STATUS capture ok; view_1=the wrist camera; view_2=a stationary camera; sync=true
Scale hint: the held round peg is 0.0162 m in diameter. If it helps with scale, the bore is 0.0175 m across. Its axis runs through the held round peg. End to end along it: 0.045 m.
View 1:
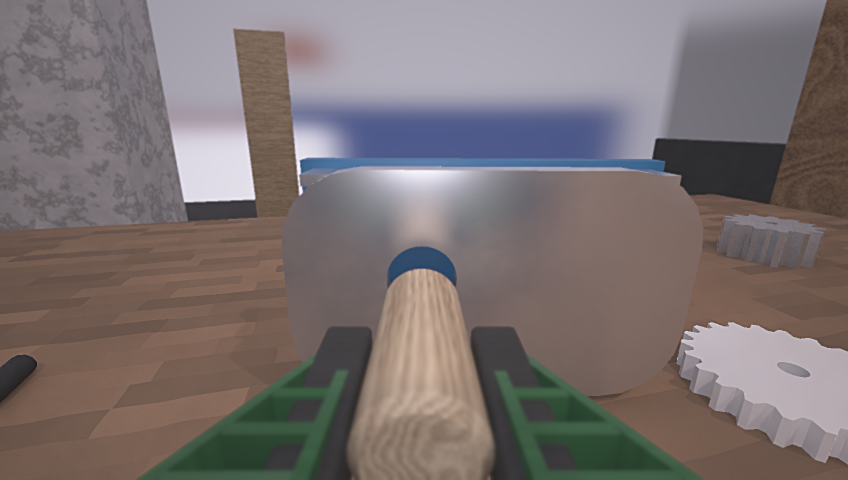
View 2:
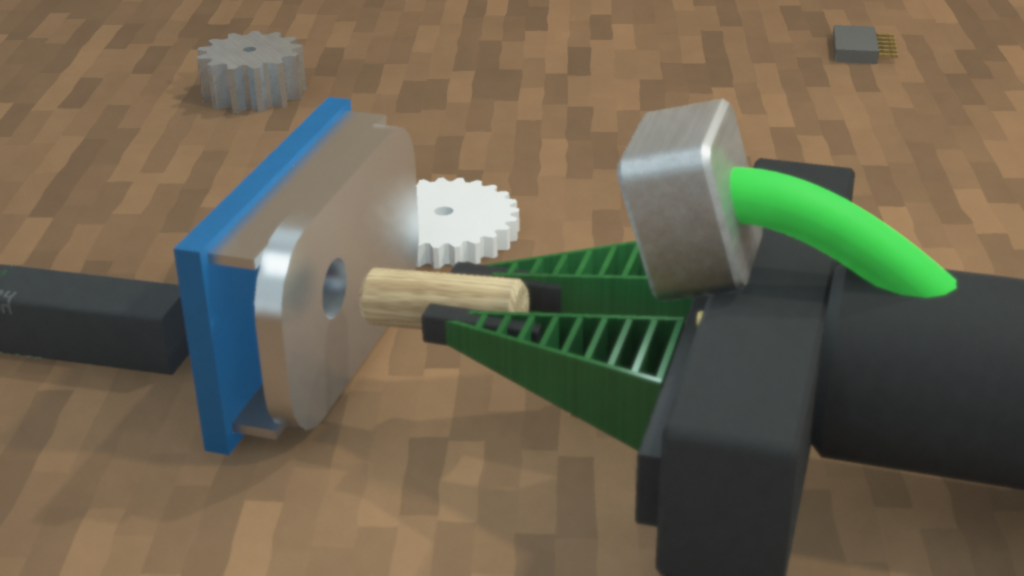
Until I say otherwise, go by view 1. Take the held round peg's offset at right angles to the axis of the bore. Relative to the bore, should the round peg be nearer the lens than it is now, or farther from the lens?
Nearer
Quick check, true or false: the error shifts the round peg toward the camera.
False
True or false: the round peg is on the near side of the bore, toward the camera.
False
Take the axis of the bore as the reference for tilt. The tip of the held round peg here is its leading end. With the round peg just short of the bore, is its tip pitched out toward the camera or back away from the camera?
Back away from the camera
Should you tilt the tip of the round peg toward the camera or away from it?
toward
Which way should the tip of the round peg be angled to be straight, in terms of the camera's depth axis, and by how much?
Toward the camera, 4°
